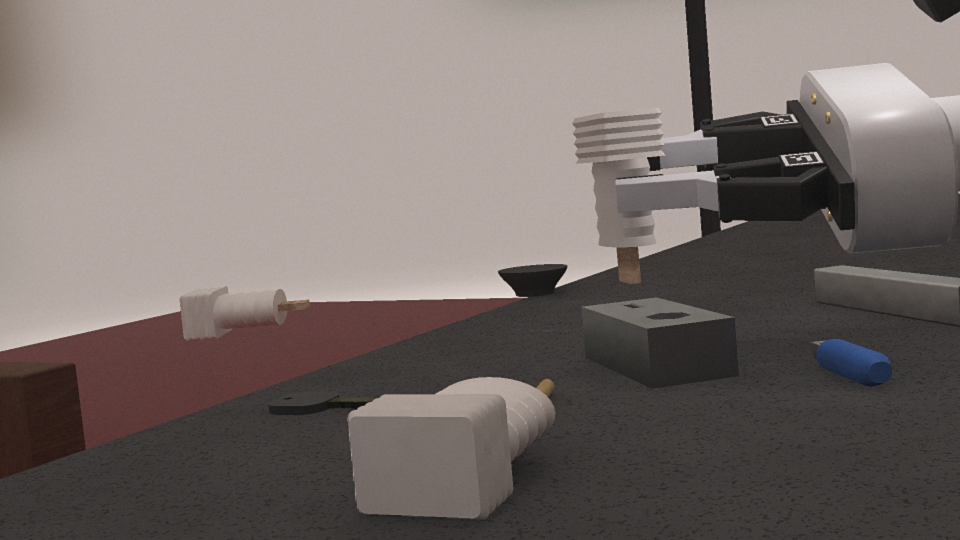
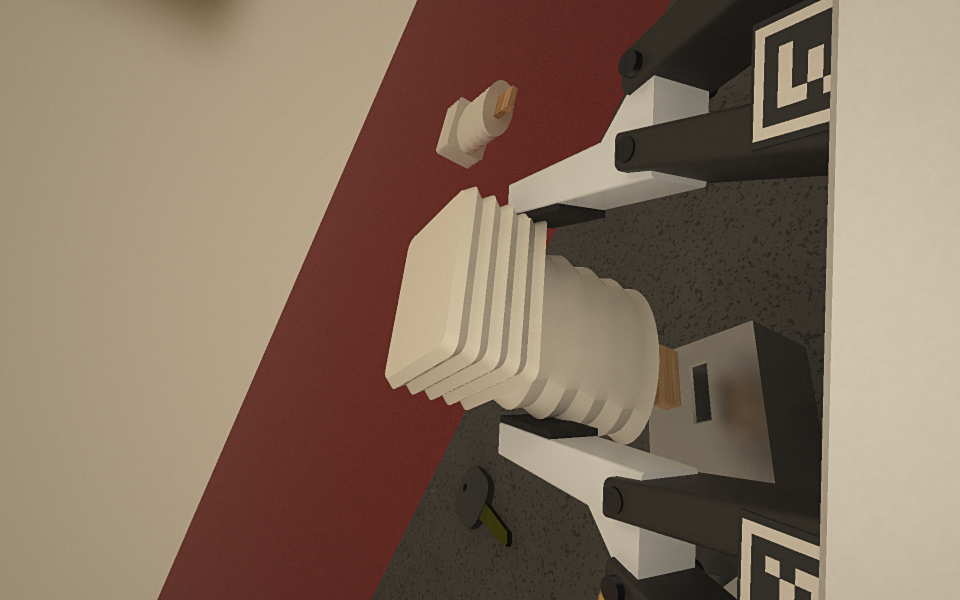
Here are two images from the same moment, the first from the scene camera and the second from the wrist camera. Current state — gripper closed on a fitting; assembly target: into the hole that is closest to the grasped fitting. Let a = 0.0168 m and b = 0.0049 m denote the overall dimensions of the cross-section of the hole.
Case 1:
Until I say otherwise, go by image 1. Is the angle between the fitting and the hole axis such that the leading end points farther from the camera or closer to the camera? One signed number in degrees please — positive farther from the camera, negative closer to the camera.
0
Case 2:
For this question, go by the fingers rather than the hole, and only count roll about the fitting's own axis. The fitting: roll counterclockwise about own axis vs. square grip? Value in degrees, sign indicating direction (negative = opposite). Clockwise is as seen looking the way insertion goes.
22
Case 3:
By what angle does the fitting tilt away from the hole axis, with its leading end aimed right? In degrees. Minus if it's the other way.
1
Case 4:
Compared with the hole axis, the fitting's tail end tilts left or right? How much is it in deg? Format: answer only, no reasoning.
left, 1°
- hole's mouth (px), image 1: [632, 305]
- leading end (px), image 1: [630, 282]
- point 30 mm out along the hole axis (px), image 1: [627, 241]
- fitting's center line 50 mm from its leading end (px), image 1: [620, 175]
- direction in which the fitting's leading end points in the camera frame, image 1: [0.10, 0.99, 0.09]
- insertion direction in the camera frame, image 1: [0.09, 0.99, 0.08]
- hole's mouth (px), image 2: [700, 391]
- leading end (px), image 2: [673, 380]
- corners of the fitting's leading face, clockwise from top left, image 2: [666, 357], [677, 353], [681, 405], [668, 409]
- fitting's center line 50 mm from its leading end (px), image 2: [529, 325]
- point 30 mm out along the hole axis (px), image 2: [623, 361]
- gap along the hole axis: 11.0 mm
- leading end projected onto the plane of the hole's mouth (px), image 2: [699, 391]
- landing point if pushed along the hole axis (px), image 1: [631, 305]
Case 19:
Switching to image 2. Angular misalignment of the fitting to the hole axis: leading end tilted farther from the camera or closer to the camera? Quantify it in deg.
closer, 1°
